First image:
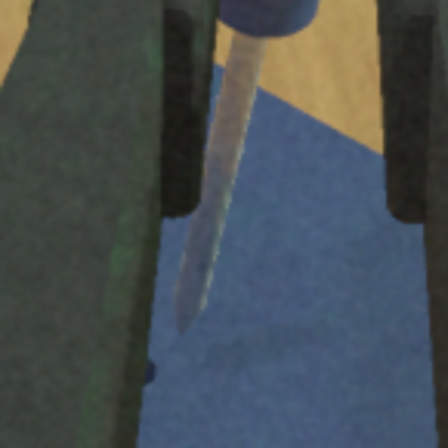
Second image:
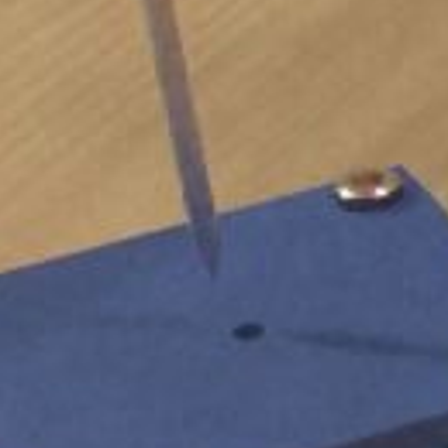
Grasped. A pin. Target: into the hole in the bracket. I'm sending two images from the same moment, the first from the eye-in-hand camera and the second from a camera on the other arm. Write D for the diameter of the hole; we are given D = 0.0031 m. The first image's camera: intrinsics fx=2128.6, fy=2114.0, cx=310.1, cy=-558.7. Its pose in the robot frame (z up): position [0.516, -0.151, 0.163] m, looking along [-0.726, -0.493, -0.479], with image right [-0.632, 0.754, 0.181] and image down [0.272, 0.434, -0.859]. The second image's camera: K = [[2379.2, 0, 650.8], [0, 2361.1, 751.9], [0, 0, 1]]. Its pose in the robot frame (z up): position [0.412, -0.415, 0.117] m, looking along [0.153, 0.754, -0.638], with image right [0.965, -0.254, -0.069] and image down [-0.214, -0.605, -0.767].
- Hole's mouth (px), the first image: (138, 370)
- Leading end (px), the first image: (181, 333)
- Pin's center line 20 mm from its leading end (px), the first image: (220, 166)
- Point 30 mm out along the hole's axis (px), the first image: (194, 117)
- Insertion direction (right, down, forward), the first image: [-0.18, 0.86, 0.48]
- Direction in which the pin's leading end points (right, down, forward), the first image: [-0.18, 0.86, 0.48]
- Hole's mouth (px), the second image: (248, 331)
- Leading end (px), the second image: (214, 279)
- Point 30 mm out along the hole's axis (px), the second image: (186, 22)
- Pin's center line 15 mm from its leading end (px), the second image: (183, 127)
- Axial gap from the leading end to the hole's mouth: 4.9 mm
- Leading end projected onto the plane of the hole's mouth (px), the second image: (224, 325)
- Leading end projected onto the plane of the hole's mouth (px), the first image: (172, 371)

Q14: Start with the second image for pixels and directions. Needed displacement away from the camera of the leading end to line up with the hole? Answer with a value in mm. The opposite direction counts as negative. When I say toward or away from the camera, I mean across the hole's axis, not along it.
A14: -2.0

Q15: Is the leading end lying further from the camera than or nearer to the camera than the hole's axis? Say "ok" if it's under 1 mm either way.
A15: Further

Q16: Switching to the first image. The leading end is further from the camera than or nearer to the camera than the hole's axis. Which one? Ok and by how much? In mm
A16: 0.6 mm further
